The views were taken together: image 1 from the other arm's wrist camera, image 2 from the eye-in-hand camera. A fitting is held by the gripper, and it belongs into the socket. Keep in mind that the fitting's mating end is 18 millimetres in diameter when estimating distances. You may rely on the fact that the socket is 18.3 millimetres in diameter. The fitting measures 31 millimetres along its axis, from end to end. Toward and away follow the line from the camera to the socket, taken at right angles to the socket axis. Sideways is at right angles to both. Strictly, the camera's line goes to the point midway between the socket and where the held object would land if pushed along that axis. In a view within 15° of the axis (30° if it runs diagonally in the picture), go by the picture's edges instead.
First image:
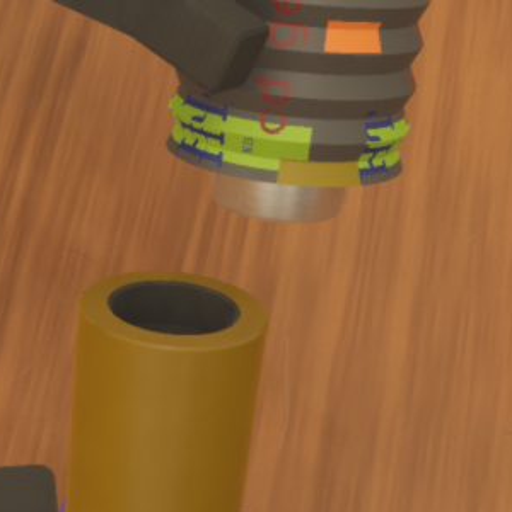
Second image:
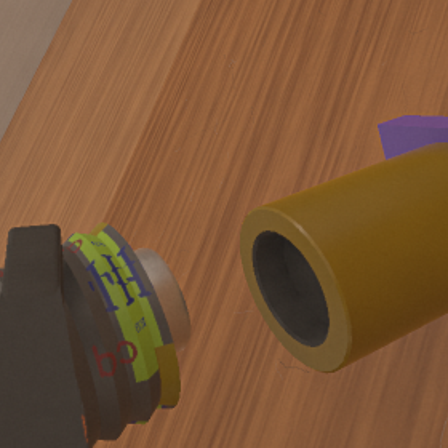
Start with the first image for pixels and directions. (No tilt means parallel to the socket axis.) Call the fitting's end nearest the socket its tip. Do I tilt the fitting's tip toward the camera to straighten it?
No.

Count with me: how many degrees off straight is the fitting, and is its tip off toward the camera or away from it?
3 degrees, toward the camera.

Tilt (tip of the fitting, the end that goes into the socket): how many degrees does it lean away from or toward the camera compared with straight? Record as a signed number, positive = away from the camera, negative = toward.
-3°

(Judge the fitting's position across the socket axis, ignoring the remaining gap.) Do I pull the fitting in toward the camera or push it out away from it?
Push it out away from the camera, 1.7 mm.

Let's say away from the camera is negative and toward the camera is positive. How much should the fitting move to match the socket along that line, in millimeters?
-1.7 mm

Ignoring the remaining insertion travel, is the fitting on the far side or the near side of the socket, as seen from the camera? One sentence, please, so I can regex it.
It is on the near side.

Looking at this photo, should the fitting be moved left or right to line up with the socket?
It should be moved left.

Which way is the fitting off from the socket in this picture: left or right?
right
